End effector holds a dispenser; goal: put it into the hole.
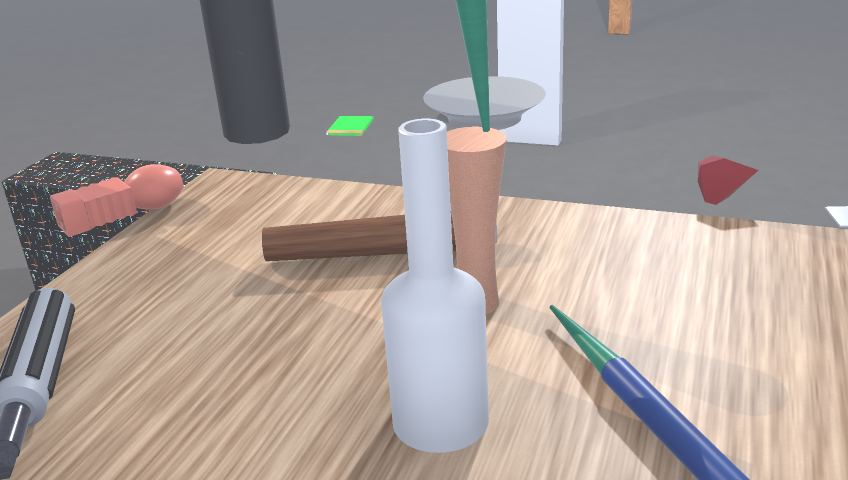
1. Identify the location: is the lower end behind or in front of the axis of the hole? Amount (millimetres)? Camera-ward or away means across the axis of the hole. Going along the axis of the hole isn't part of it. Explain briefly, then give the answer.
Lower end at (486, 130), hole at (422, 126)
Gap along the axis ≈ 0.2 mm
Pushed straight in, it lands at (486, 131)
Its miss has a component of 8.2 px toward the viewer
Scale that way ≈ 1.21 px/mm
Offset = 8.2 / 1.21 = 6.8 mm
So: 6.8 mm in front
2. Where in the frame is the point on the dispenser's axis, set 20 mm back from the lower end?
(478, 64)
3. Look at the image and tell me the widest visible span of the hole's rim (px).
36
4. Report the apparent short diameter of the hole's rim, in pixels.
13
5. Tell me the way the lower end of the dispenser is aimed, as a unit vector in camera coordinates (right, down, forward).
[0.14, 0.87, 0.47]
